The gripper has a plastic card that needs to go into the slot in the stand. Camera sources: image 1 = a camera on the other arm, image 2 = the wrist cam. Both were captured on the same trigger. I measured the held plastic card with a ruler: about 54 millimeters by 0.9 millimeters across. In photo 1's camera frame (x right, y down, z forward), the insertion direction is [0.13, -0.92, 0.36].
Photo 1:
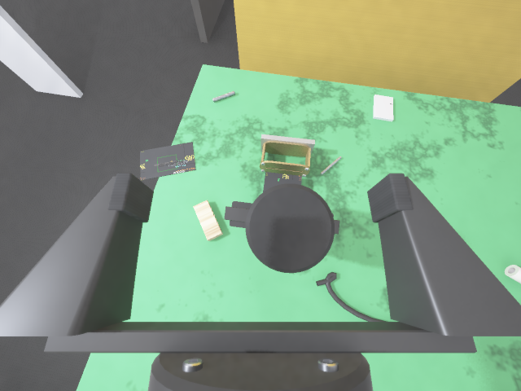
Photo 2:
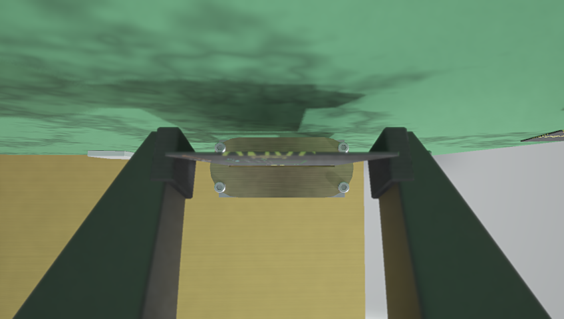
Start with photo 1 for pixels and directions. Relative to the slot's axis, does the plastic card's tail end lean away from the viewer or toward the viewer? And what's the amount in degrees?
0.0°

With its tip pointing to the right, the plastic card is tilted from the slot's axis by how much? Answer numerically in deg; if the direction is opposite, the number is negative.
0.0
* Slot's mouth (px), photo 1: [284, 169]
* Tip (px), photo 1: [283, 173]
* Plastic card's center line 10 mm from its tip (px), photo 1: [283, 180]
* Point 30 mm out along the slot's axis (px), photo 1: [282, 188]
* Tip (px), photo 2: [281, 164]
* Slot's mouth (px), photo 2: [282, 164]
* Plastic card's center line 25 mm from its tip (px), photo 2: [281, 162]
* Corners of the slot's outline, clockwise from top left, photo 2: [231, 163], [333, 163], [333, 166], [231, 166]
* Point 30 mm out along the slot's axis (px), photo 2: [282, 162]
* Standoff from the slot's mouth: 6.9 mm
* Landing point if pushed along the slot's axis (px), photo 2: [281, 164]
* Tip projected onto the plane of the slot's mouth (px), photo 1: [284, 169]
